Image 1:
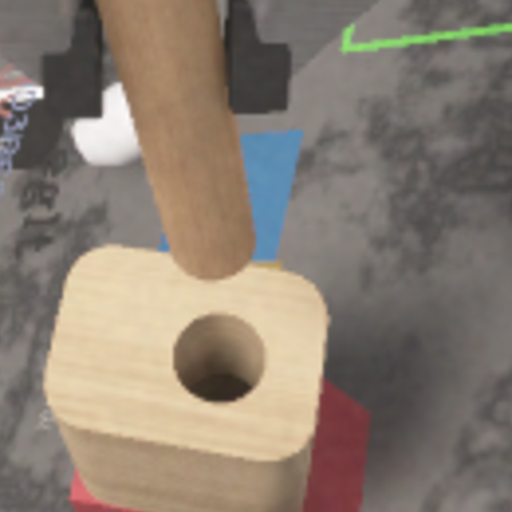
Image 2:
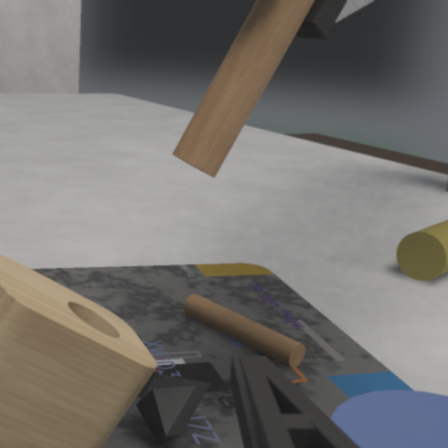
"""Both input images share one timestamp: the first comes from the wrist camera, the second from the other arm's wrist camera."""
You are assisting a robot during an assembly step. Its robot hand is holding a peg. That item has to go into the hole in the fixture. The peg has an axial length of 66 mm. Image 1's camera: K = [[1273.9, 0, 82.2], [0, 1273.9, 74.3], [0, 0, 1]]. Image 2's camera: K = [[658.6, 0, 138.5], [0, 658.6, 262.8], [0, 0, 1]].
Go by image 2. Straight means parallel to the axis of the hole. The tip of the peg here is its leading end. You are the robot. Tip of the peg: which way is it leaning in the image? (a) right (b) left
a

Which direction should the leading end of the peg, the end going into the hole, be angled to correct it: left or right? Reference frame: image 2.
left
